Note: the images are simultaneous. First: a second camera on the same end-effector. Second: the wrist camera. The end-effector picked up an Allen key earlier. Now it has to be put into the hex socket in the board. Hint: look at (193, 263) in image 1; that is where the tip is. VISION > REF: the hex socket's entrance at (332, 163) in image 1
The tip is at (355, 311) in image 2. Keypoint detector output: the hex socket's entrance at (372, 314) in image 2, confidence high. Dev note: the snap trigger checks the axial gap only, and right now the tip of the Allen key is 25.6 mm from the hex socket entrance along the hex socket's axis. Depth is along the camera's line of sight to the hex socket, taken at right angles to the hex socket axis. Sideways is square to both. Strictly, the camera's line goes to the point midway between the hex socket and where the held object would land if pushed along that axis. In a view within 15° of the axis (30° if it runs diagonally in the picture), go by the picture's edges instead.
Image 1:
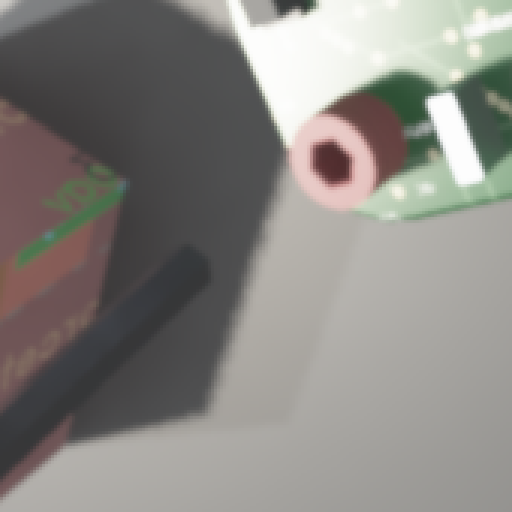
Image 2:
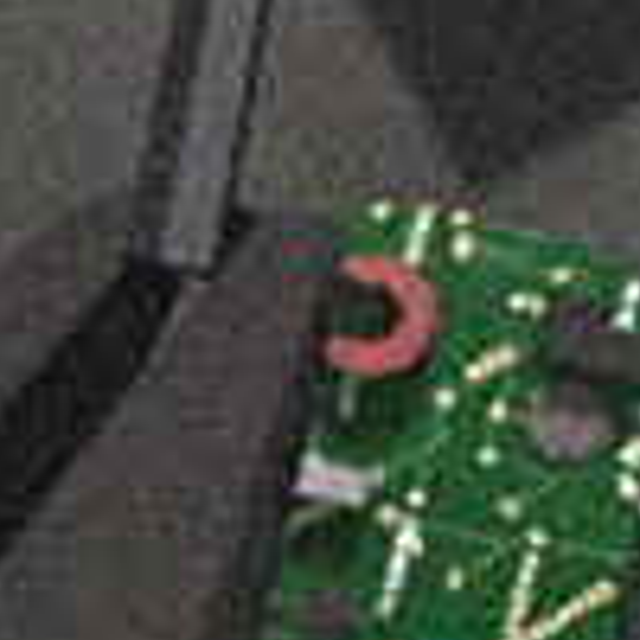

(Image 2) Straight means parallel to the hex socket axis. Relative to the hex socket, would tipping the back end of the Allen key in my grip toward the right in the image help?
Yes
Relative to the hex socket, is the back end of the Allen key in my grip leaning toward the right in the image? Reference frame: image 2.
No
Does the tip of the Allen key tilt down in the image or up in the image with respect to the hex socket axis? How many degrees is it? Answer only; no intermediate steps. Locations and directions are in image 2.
Down, 1 degree
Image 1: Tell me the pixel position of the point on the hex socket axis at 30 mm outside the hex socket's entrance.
(160, 294)
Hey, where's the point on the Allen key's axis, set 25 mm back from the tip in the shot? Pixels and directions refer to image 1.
(24, 419)
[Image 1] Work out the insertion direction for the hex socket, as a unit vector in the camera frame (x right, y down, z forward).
[0.51, -0.53, 0.68]
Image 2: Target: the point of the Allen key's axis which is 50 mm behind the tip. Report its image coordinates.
(210, 232)
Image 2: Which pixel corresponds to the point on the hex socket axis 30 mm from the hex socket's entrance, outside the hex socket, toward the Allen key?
(343, 291)
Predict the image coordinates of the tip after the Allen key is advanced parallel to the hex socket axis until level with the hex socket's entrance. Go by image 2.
(378, 327)
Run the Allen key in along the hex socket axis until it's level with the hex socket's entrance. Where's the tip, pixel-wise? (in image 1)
(336, 154)
